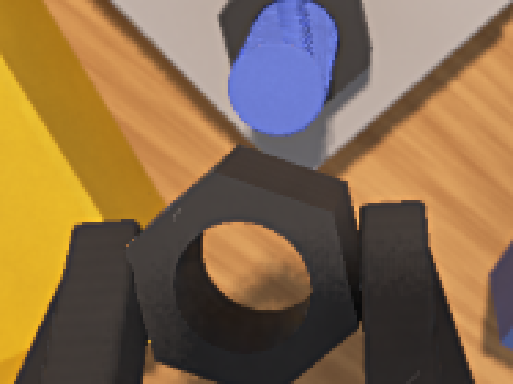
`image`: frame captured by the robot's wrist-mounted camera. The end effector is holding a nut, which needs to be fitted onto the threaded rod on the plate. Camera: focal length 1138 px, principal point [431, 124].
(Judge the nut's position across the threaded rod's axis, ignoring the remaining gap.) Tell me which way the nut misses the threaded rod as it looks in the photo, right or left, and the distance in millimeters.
Right, 5 millimeters
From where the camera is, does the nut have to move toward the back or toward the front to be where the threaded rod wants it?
front
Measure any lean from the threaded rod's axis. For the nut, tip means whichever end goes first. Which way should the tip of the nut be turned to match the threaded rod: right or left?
Left
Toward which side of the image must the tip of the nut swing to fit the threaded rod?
Left
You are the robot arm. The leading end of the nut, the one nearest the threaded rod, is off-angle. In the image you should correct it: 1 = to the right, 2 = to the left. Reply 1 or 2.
2
